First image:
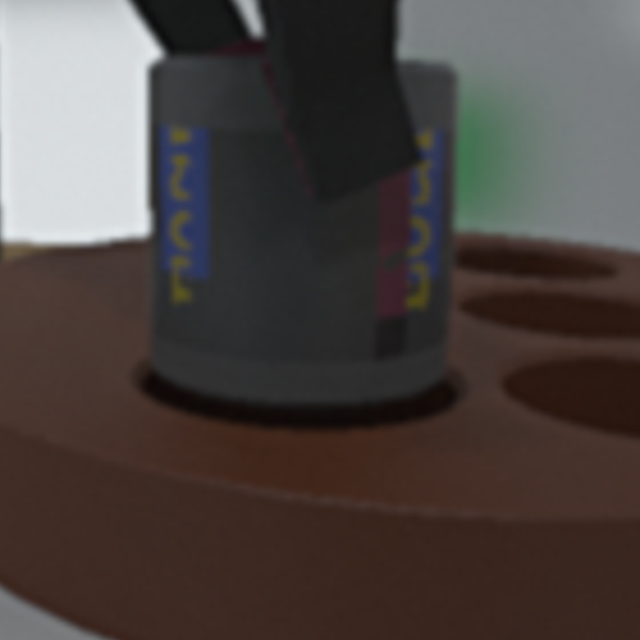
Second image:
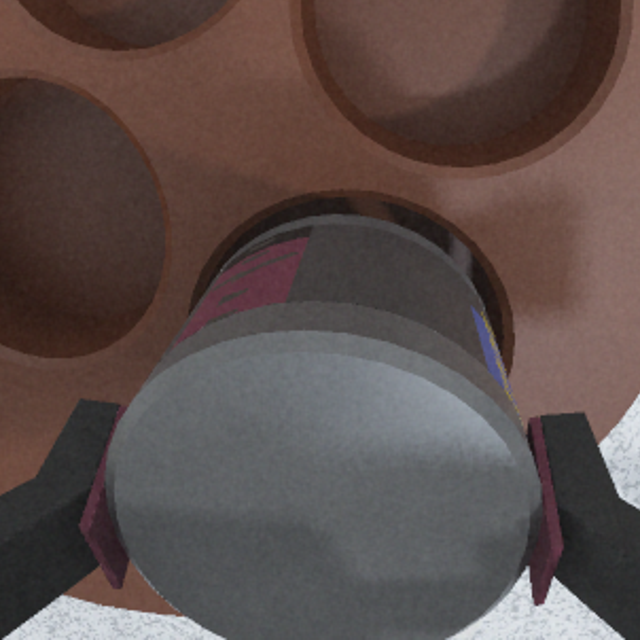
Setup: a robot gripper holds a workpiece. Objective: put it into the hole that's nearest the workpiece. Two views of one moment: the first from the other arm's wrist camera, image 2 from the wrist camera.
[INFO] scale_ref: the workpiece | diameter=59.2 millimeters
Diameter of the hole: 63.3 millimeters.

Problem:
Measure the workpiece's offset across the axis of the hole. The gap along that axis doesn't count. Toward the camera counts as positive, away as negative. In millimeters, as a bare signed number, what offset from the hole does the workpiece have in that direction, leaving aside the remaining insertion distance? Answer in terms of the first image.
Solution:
-1.0

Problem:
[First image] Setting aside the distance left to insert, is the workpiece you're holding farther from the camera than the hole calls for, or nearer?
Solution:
Farther

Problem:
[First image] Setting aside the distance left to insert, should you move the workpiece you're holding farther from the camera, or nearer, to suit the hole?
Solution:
Nearer
